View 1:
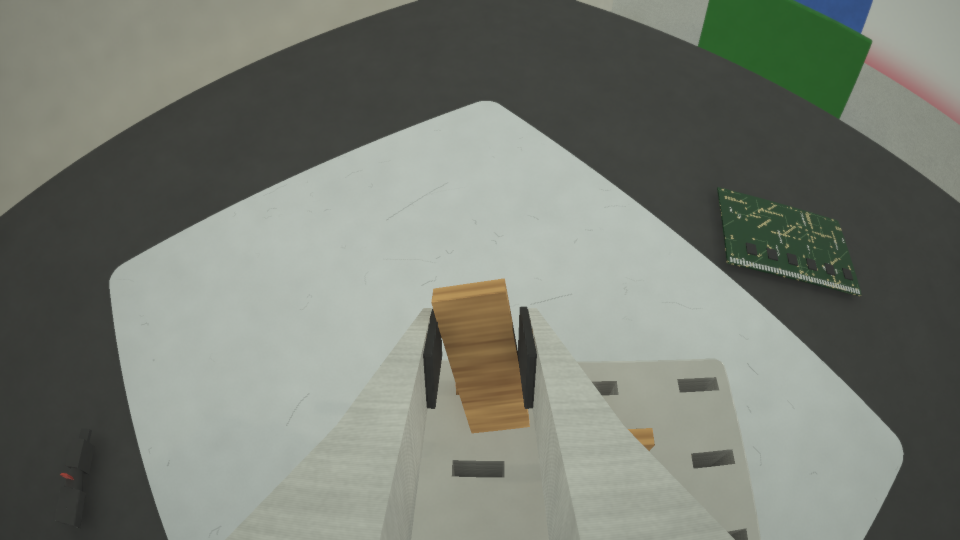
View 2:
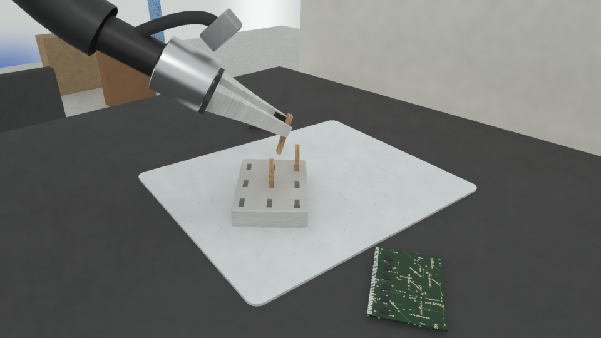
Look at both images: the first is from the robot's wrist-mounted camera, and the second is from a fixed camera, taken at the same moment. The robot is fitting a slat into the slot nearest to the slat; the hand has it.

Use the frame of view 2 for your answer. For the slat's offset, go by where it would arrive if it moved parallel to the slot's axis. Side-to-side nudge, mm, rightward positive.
-6.8 mm
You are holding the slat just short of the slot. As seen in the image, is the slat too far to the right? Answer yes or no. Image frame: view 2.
Yes
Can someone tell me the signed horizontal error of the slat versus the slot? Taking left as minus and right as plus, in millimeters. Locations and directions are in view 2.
+6.8 mm
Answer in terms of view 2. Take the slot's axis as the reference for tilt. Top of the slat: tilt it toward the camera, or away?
Toward
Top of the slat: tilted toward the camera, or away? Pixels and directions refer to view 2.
Away
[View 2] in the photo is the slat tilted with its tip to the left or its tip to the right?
left
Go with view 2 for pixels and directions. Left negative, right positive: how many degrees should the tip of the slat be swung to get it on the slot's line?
17°
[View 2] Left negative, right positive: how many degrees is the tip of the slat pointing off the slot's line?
-17°
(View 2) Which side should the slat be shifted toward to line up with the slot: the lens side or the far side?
the far side
